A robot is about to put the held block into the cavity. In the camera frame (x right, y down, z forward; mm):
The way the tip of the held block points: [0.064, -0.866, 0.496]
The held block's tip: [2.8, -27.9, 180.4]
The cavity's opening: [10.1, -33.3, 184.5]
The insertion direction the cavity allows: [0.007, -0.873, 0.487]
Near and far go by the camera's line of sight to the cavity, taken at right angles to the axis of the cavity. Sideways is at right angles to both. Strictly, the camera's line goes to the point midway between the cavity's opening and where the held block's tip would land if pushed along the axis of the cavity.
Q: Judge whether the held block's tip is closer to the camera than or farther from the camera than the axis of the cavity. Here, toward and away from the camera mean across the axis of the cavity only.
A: Closer
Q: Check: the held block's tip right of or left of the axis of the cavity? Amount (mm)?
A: Left, 7.2 mm
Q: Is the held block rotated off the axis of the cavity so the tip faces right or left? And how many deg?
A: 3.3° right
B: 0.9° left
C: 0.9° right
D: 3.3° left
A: A
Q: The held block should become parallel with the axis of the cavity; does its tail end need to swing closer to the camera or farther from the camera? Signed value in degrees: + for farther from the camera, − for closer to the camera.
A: 0.8
